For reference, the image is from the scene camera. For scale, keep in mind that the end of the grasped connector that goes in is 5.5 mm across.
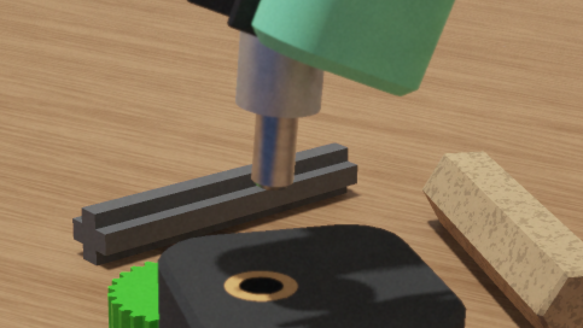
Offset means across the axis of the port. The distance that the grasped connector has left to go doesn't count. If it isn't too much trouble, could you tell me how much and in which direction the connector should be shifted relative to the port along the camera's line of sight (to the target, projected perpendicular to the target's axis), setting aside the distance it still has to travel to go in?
3 mm away from the camera
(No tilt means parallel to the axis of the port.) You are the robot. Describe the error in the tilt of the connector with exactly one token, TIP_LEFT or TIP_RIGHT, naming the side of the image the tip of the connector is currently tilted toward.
TIP_LEFT
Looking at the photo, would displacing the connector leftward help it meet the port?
Yes
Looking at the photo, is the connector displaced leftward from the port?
No
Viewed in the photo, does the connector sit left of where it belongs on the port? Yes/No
No
